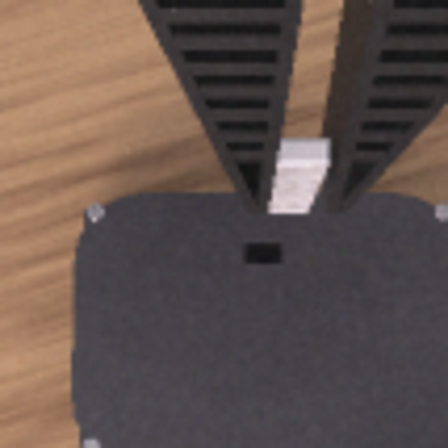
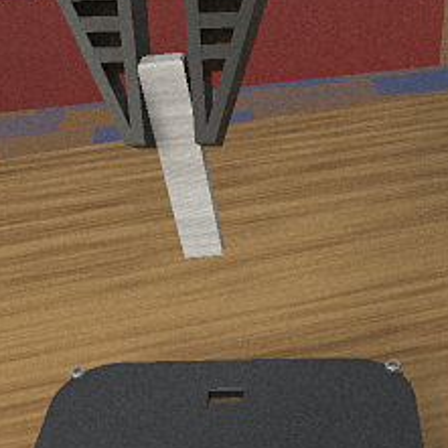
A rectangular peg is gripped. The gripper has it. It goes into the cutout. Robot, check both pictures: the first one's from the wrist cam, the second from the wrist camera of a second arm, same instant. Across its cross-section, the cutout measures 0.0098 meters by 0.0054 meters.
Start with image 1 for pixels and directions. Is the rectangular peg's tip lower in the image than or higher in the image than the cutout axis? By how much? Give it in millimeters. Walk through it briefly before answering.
Leading end at [284, 203], cutout at [263, 252]
Gap along the axis ≈ 44.4 mm
Pushed straight in, it lands at [261, 247]
Its miss has a component of 4.8 px up in the image
Scale that way ≈ 3.67 px/mm
Offset = 4.8 / 3.67 = 1.3 mm
=> 1.3 mm higher

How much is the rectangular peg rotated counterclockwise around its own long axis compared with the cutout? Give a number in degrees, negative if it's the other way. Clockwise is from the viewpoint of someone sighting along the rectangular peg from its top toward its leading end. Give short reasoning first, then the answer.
Across its leading end, its midline runs from [266, 204] to [303, 203]
Matched to the cutout, that would run from [266, 204] to [303, 203]
So it's rolled about 0°
=> 0

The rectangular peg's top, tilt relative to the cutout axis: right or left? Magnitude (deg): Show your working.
Leading end at [284, 203]
30 mm back along its center line: [295, 170]
If it were straight, that would be at [306, 162]
The difference has a component of 11.1 px left
At about 5.26 px/mm, that's 11.1 / 5.26 = 2.1 mm
Its top leans asin(2.1 / 30) = 4° that way, so its leading end points right
=> 4° left
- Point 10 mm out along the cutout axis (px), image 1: [268, 244]
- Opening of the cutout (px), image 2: [225, 395]
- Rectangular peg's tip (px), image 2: [205, 252]
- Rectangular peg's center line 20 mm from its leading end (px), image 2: [187, 175]
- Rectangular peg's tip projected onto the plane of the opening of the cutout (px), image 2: [224, 392]
